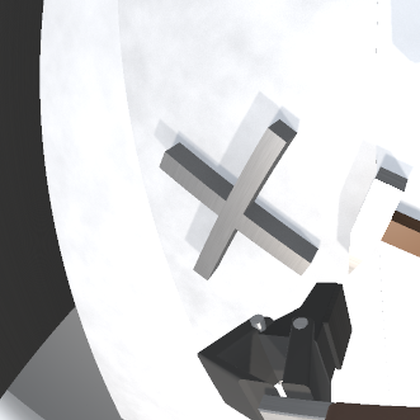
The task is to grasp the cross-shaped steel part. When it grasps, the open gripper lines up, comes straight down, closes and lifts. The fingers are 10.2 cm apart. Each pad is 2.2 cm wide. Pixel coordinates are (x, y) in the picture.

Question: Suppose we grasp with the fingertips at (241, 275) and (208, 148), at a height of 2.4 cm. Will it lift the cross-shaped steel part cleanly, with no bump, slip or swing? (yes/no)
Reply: no
